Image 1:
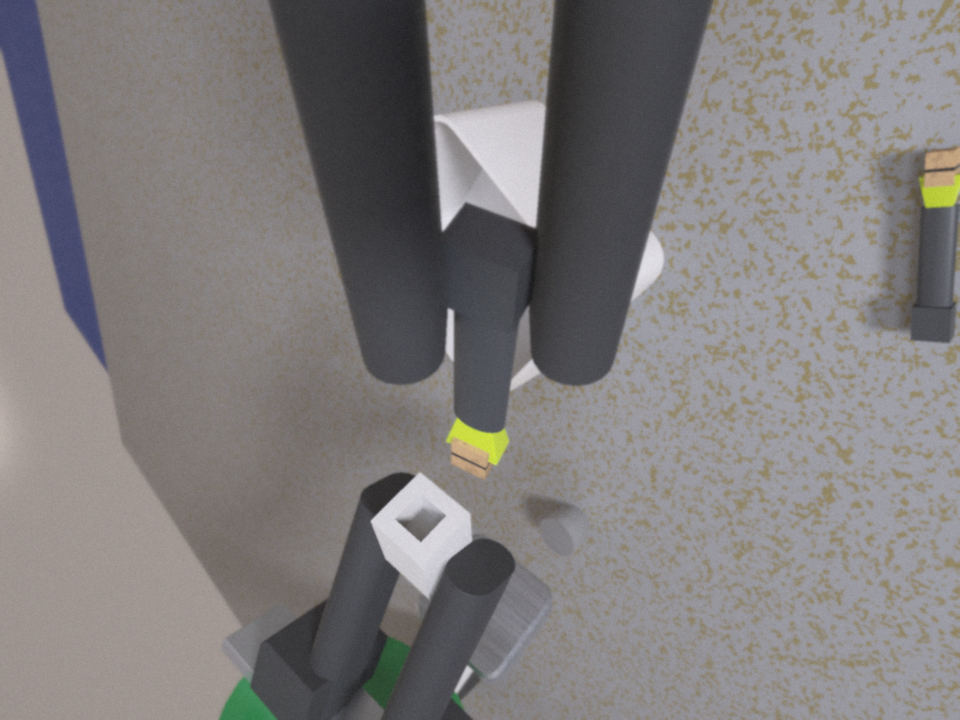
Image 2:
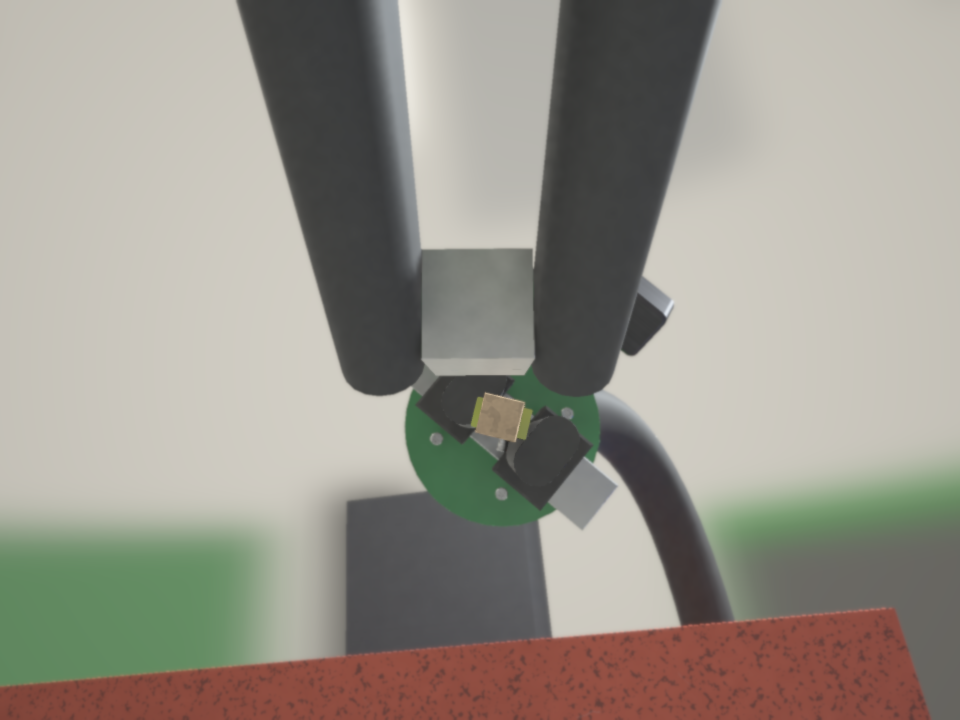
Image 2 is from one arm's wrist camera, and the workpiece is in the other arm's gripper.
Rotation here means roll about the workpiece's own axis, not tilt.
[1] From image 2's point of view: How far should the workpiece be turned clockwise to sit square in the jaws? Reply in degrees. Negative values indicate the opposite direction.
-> +26
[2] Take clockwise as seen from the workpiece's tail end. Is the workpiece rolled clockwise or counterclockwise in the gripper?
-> clockwise
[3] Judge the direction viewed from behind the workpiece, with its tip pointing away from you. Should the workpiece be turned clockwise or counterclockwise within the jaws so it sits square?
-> counterclockwise
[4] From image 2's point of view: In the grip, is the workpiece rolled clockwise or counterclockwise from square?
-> counterclockwise
